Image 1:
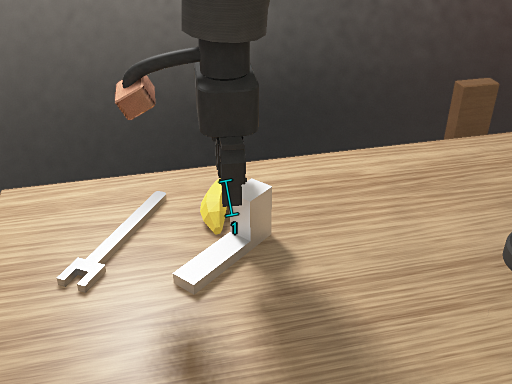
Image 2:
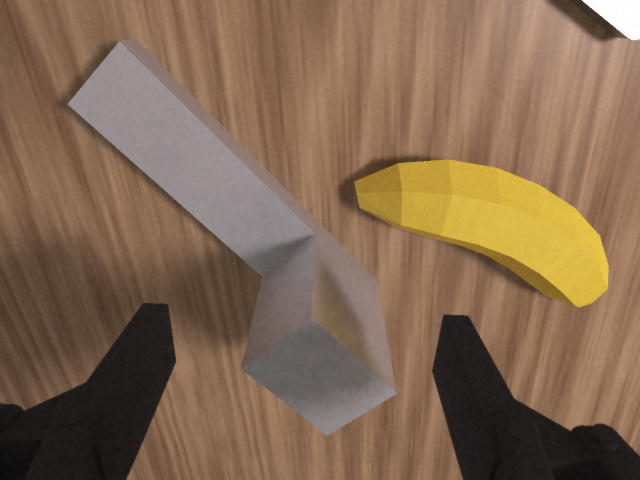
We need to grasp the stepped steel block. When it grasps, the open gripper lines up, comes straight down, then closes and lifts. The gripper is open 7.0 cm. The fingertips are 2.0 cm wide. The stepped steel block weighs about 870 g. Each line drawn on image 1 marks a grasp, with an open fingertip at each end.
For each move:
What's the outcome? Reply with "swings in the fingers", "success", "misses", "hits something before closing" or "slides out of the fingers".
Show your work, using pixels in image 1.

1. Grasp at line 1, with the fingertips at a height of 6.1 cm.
Open fingertips: (225, 180) and (231, 214)
Way in: clear.
The fingers overlap it by 0.5 cm from their tips.
They meet a corner or a slope.
That's too steep for friction to hold.
Answer: slides out of the fingers
